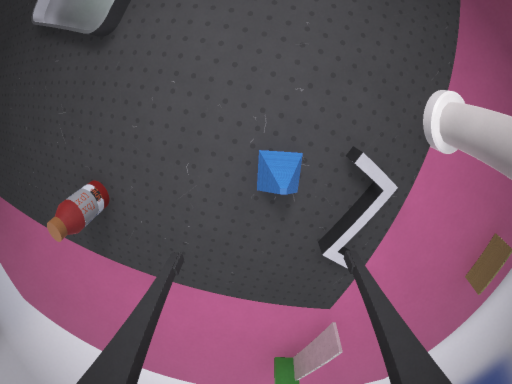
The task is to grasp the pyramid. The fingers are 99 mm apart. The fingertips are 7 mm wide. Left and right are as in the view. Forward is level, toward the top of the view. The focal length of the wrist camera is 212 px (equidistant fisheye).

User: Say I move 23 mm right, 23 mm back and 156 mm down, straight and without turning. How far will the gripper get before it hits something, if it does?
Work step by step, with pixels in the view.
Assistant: Path of the gripper's tip: (263, 258) to (280, 185)
Height above the table: 145 mm to -10 mm
After 149 mm, a finger hits the table at (320, 185).
Answer: About 149 mm
